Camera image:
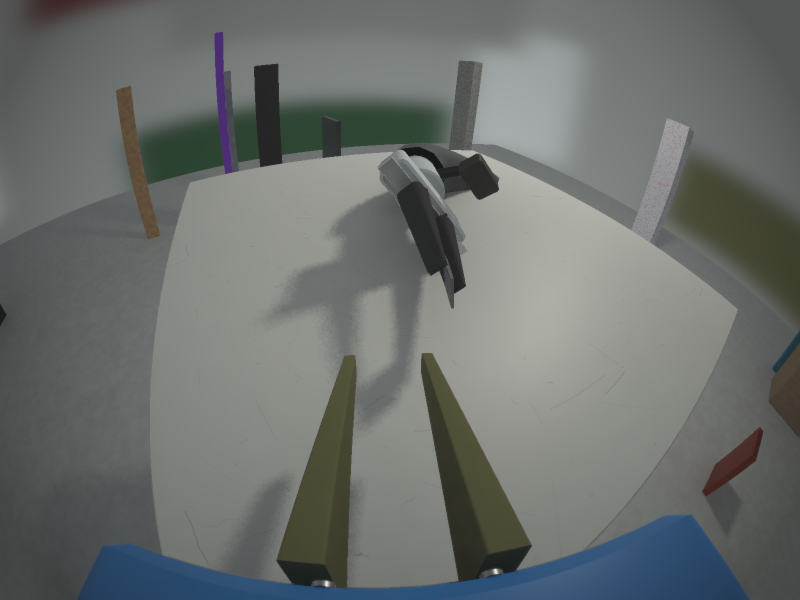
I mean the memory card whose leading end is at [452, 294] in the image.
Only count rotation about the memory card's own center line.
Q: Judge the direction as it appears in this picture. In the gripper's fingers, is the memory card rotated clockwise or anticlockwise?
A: Clockwise
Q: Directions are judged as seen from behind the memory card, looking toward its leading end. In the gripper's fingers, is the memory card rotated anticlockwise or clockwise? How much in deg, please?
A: Anticlockwise, 32°
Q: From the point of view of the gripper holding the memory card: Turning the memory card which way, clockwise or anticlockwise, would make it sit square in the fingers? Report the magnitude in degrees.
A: Clockwise, 32°
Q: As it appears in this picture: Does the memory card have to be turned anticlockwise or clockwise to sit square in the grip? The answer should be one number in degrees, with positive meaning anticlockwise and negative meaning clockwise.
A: +32
